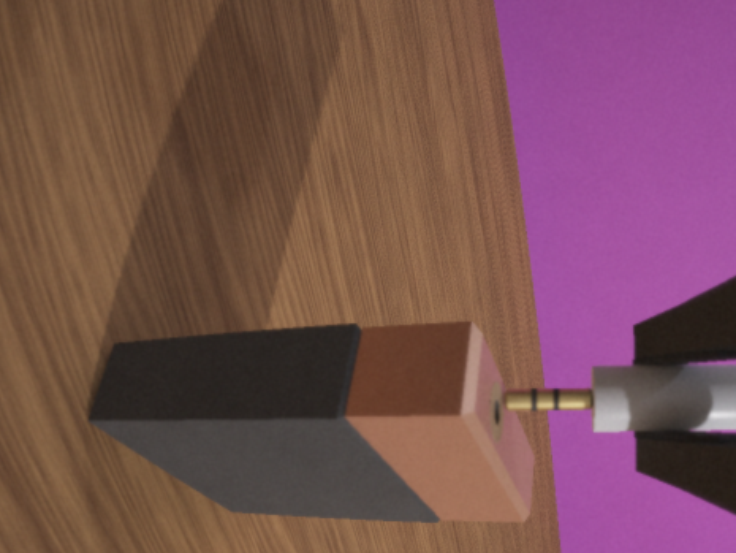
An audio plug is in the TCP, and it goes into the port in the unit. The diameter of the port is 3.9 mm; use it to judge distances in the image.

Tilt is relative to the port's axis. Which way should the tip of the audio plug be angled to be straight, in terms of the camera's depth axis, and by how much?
Away from the camera, 8°
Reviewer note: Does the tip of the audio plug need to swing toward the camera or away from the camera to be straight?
The tip needs to swing 8° away from the camera.
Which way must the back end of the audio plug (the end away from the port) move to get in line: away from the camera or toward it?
Toward it
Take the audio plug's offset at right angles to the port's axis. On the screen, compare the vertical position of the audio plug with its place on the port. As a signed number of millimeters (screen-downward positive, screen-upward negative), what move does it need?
+2 mm
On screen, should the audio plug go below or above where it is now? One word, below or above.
below
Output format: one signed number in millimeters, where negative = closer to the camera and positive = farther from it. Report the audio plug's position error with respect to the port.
4
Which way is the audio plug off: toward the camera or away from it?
Away from the camera, 4 mm.
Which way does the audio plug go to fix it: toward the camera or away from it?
Toward the camera, 4 mm.
